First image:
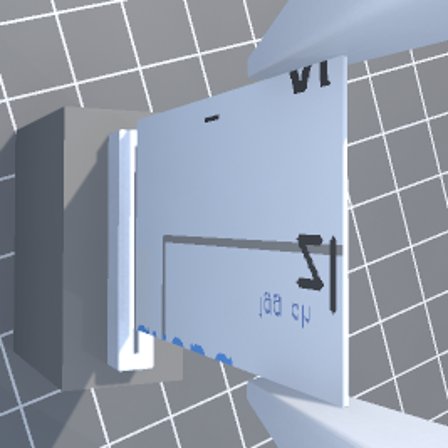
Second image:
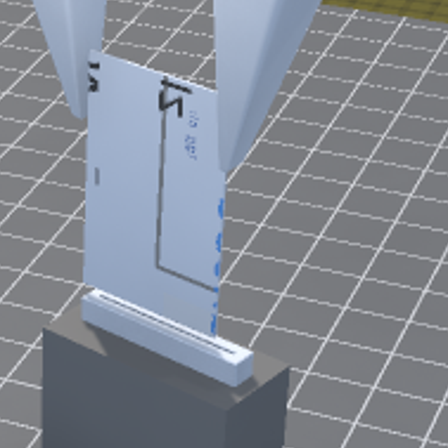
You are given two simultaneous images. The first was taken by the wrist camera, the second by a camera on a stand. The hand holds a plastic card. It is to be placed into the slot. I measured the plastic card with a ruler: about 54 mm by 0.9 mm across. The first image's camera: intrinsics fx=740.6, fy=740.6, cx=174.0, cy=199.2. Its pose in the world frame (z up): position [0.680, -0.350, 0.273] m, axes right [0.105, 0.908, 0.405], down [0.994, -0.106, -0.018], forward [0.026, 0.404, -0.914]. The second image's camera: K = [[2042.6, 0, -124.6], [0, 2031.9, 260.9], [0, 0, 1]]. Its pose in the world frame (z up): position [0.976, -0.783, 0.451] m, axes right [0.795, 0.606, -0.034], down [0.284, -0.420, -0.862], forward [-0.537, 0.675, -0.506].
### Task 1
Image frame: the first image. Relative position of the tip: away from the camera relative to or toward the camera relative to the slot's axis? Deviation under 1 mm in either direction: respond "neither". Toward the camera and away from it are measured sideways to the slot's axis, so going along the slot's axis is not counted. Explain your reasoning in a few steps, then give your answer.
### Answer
The first image: tip at x=137, y=224, slot at x=136, y=249
The second image: tip at x=147, y=309, slot at x=165, y=323
Let g be the gap along the axis, d the offset away from the first image's camera, and s the offset downward in the first image
s ≈ -6.5 mm
In the first image it looks -0.6 mm out along the axis: 0.36 g + 0.93 d + 0.04 s = -0.6
In the second image it looks 4.2 mm out along the axis: 0.85 g + 0.4 d - 0.35 s = 4.2
Solving: g = 3.0 mm, d = -1.5 mm
Answer: toward
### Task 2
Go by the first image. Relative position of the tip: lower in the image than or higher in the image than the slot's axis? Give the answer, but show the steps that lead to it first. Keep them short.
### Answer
Tip at x=137, y=224, slot at x=136, y=249
Gap along the axis ≈ 3.0 mm
Pushed straight in, it lands at x=133, y=224
Its miss has a component of 25.0 px up in the image
Scale that way ≈ 3.81 px/mm
Offset = 25.0 / 3.81 = 6.6 mm
Answer: higher
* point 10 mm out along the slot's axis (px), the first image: x=151, y=251
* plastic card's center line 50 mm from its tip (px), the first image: x=231, y=227
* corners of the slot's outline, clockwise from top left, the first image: x=135, y=150, x=139, y=150, x=138, y=349, x=134, y=350
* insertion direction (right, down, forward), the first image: [-0.40, 0.02, 0.91]
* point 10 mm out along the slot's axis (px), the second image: x=166, y=297
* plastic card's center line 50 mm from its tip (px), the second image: x=154, y=175
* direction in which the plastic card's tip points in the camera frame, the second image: [0.03, 0.87, 0.50]
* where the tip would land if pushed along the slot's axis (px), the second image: x=147, y=317
